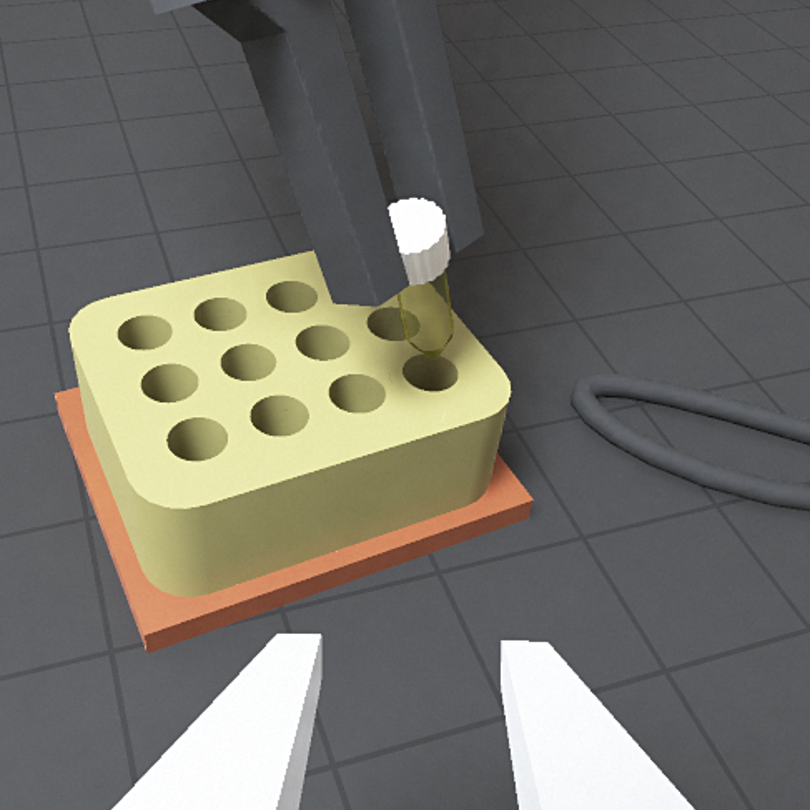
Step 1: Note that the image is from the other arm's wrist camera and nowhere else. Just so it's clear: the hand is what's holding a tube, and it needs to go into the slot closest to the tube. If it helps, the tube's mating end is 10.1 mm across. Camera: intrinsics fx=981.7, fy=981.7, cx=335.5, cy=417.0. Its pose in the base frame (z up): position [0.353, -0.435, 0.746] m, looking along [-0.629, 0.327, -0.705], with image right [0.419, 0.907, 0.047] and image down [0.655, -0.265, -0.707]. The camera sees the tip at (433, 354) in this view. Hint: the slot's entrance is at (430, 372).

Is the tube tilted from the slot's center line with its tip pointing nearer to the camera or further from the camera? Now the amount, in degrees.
Further, 18 degrees
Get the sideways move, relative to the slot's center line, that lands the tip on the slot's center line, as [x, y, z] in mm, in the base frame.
[3.2, -2.4, 0.0]
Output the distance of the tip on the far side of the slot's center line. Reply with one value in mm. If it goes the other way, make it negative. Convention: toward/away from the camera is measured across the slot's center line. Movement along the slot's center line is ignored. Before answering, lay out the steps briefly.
Tip at (433, 354), slot at (430, 372)
Gap along the axis ≈ 1.8 mm
Pushed straight in, it lands at (432, 360)
Its miss has a component of 12.4 px further from the camera
Scale that way ≈ 3.07 px/mm
Offset = 12.4 / 3.07 = 4.0 mm
Answer: 4.0
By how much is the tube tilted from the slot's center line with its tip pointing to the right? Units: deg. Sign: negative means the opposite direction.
10
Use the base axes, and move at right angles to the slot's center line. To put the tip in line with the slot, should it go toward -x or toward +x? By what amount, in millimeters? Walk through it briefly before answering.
Move to the right ≈ -0.1 mm, along [0.57, 0.82, 0.00]
Move further from the camera ≈ -4.0 mm, along [-0.82, 0.57, 0.00]
x: -0.1 × 0.57 + -4.0 × -0.82 = 3.2 mm
Answer: +x, 3.2 mm
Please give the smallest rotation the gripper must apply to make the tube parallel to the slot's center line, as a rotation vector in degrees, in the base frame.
[-19, -9, 0]
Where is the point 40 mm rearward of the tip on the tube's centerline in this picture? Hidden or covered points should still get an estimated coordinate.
(411, 235)
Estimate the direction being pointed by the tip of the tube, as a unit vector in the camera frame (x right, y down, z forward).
[0.18, 0.48, 0.86]
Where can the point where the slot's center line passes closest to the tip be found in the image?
(431, 366)
